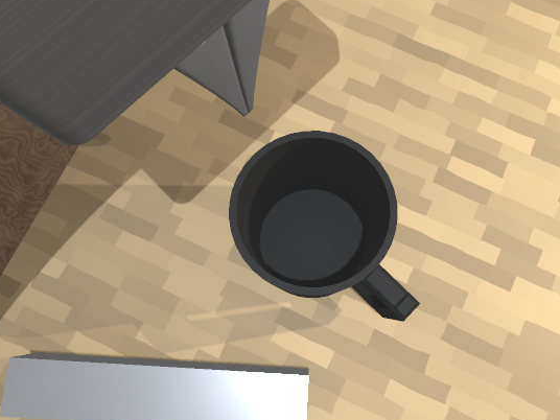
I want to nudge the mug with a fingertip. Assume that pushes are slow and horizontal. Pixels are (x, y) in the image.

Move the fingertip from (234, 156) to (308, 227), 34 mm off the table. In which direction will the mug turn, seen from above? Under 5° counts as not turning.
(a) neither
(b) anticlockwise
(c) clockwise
a
